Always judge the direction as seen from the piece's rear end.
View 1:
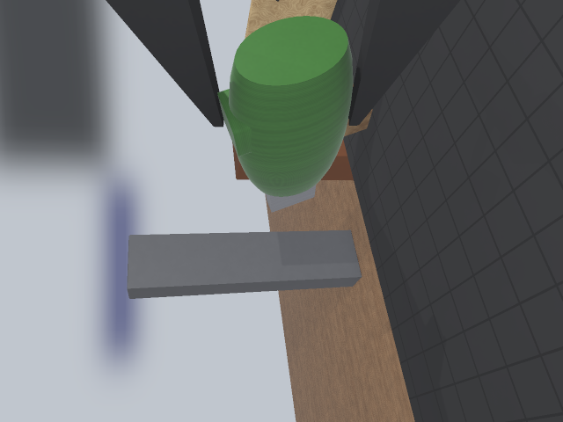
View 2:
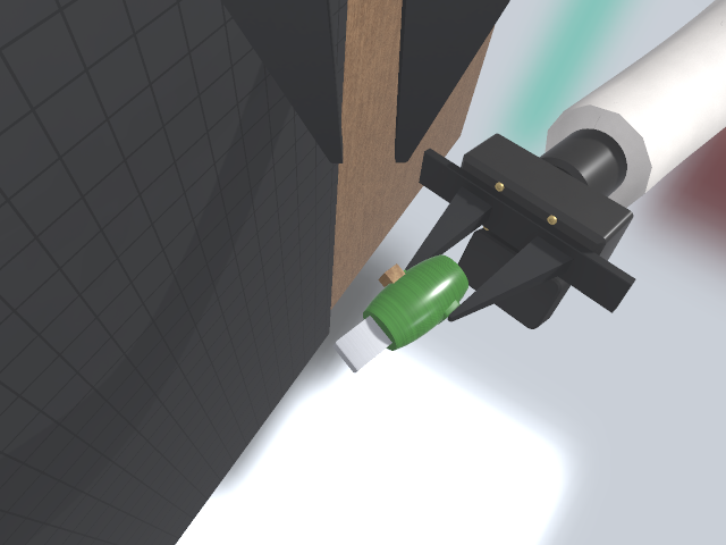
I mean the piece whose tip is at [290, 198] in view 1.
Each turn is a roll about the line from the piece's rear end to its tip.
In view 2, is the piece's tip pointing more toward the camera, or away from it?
Toward

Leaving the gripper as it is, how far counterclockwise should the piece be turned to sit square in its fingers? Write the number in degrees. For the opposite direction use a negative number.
-20.9
